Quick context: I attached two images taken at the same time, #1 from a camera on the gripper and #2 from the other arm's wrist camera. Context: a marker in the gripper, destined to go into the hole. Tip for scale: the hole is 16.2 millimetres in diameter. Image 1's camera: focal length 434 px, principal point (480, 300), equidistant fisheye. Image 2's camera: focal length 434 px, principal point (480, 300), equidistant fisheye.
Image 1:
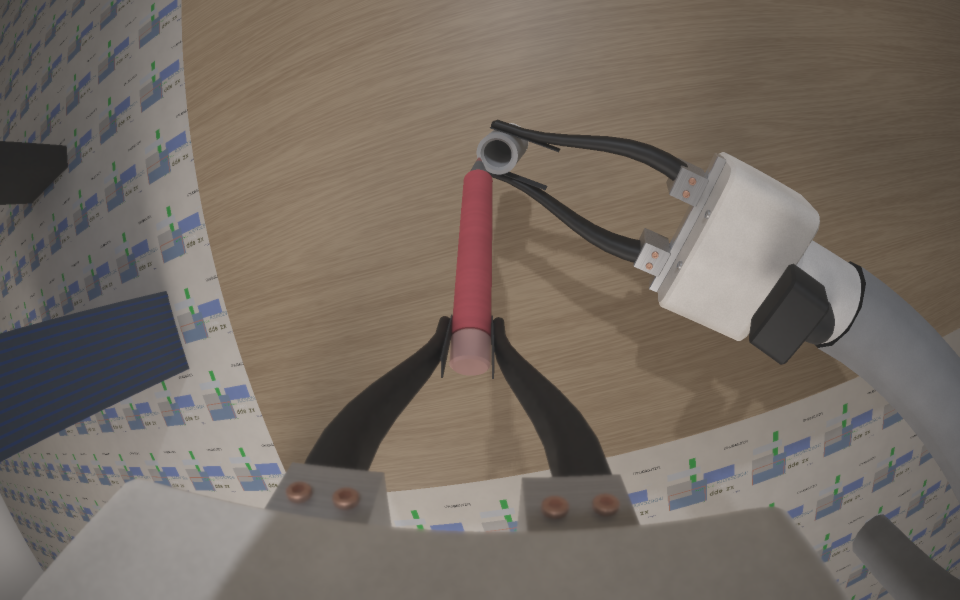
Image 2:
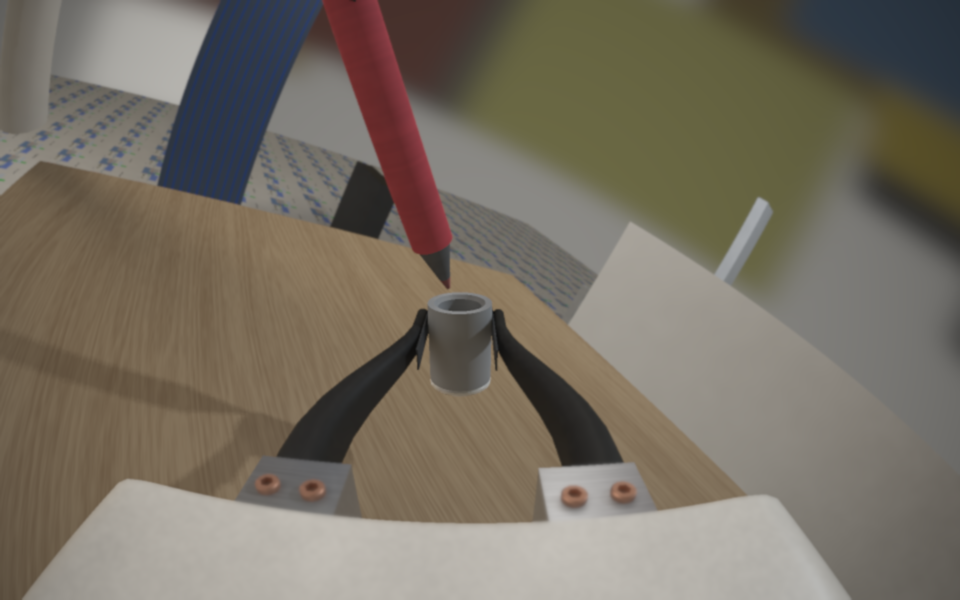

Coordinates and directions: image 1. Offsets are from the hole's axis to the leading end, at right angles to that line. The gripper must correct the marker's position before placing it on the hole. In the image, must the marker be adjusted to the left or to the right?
To the right
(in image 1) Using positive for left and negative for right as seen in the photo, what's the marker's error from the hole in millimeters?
+9.6 mm
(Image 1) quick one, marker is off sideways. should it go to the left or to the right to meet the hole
to the right
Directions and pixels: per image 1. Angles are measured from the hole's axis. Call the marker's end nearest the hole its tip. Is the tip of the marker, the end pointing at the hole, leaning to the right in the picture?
No
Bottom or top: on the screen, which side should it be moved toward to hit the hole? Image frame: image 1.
top
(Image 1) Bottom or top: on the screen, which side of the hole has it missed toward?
bottom
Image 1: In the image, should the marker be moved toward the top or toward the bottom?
Top
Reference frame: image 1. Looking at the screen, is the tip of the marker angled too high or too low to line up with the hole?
Too high
